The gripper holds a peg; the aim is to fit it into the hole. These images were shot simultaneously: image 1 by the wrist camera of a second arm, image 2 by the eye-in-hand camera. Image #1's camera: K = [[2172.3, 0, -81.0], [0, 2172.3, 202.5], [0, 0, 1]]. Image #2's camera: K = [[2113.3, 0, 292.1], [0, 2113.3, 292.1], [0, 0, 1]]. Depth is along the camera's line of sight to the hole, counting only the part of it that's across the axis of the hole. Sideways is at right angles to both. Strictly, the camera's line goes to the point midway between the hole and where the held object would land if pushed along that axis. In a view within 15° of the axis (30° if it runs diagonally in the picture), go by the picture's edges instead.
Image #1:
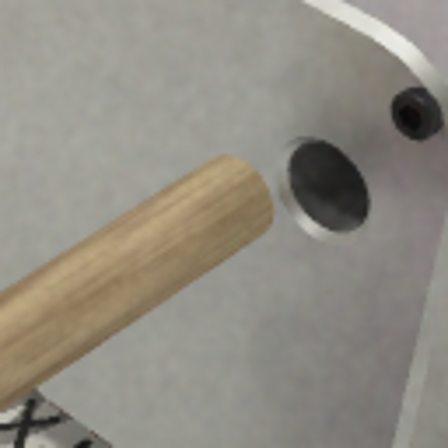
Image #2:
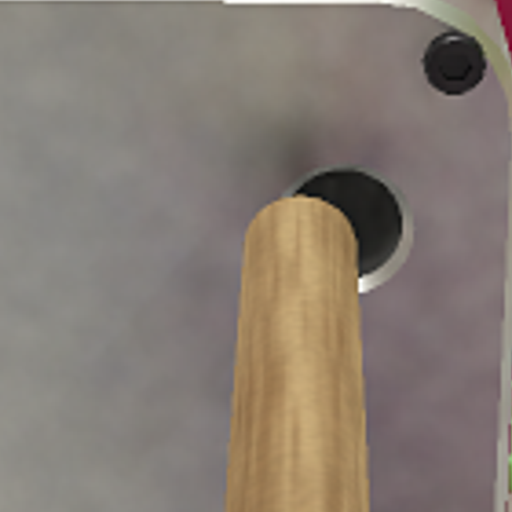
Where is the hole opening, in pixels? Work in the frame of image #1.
(322, 191)
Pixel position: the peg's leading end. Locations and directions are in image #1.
(237, 196)
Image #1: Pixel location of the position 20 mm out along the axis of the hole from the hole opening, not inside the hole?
(174, 291)
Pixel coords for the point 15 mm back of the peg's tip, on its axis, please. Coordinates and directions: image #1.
(122, 271)
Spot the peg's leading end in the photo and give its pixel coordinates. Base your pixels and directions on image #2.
(299, 248)
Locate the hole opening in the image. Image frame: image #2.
(343, 229)
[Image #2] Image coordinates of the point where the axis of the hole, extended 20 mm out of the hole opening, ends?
(347, 344)
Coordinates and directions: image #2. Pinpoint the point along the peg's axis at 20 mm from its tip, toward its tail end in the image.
(298, 373)
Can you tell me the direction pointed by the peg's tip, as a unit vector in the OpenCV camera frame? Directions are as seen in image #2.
[0.01, -0.41, 0.91]
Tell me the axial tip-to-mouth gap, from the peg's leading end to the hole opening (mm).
8
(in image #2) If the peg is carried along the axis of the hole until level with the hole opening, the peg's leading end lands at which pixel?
(300, 205)
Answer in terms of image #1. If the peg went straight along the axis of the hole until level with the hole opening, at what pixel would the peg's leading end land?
(296, 157)
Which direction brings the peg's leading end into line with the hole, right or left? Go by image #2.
right
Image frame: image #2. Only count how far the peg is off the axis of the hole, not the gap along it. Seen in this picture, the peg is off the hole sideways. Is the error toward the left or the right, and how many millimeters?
Toward the left, 3 mm
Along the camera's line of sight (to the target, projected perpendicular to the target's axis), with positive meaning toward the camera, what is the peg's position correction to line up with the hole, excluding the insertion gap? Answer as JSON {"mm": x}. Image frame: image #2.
{"mm": -2}
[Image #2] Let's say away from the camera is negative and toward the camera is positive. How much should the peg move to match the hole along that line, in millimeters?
-2 mm
